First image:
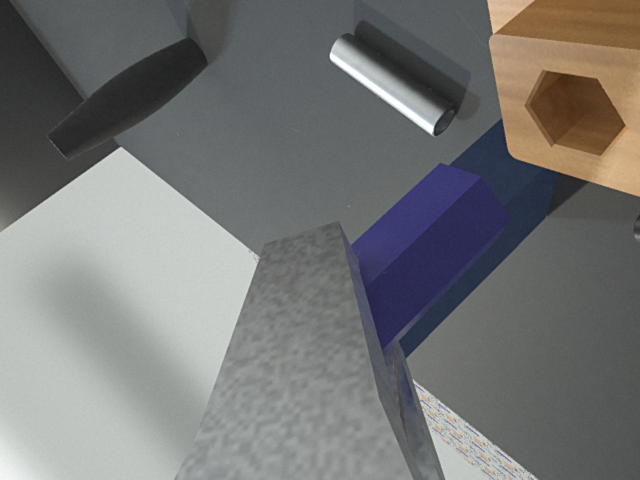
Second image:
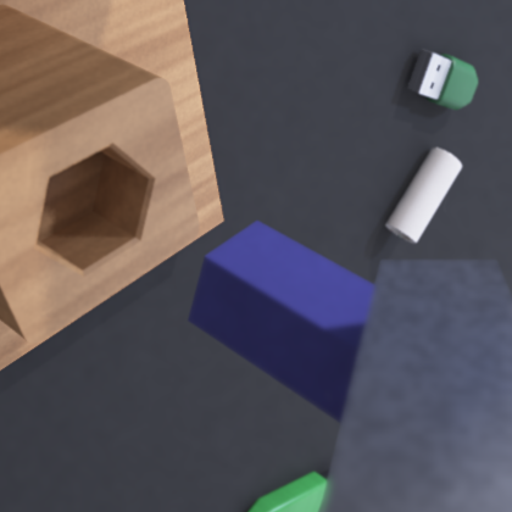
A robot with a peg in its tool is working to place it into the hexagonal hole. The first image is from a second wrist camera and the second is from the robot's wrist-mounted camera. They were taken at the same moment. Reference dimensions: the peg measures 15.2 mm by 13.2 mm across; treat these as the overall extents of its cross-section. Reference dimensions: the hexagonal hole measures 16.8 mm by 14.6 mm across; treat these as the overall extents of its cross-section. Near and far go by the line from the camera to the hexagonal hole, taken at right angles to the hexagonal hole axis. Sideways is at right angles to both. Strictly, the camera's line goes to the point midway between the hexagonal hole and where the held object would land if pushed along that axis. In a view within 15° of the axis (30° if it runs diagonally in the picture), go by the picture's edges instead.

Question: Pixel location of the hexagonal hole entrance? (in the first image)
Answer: [572, 116]
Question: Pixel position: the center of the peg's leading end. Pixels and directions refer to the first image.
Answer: [468, 202]
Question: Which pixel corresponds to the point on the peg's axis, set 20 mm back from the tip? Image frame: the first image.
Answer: [378, 290]
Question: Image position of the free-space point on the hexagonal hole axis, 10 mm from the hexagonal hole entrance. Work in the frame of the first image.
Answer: [533, 152]
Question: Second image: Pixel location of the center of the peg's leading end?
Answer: [240, 282]
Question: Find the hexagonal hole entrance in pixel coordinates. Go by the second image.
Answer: [98, 211]
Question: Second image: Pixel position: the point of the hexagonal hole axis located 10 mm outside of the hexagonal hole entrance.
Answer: [150, 243]
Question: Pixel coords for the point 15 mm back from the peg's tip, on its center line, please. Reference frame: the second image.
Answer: [339, 343]
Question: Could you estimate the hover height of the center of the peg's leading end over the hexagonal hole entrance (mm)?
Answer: 23.3 mm
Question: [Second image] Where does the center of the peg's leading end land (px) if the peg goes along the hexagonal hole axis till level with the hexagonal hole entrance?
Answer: [109, 204]
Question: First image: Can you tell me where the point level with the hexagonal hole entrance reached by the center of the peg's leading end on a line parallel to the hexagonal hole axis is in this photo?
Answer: [562, 114]
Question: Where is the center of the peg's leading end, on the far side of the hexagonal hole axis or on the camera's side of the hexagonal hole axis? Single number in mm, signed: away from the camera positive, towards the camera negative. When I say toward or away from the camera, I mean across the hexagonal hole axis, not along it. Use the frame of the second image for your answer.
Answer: 0.8
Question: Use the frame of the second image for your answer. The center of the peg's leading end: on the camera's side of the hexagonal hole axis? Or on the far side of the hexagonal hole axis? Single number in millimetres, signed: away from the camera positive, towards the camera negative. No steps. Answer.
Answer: 0.8
